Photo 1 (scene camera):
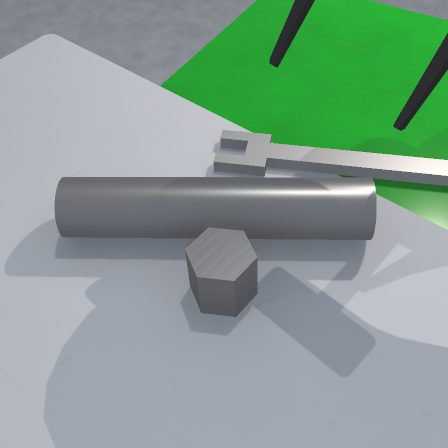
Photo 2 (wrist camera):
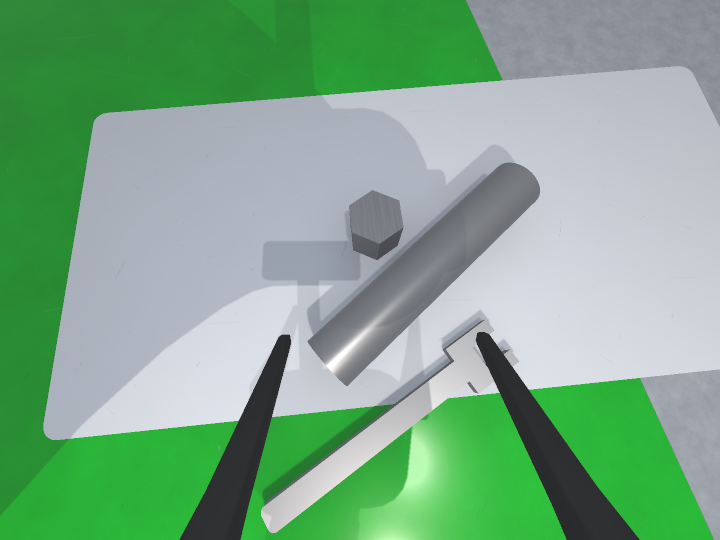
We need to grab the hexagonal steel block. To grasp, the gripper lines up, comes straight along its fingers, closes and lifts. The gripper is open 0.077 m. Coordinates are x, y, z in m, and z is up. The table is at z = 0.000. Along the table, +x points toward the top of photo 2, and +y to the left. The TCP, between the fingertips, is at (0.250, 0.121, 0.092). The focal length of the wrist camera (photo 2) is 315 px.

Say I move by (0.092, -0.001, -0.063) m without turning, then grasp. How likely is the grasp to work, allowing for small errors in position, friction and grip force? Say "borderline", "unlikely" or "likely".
likely

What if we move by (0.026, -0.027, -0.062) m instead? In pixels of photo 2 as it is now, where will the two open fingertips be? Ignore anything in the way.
(357, 302) and (479, 301)

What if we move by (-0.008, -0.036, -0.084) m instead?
(371, 359) and (487, 358)

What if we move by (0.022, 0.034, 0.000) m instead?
(215, 287) and (392, 285)

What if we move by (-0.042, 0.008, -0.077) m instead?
(300, 417) and (426, 415)
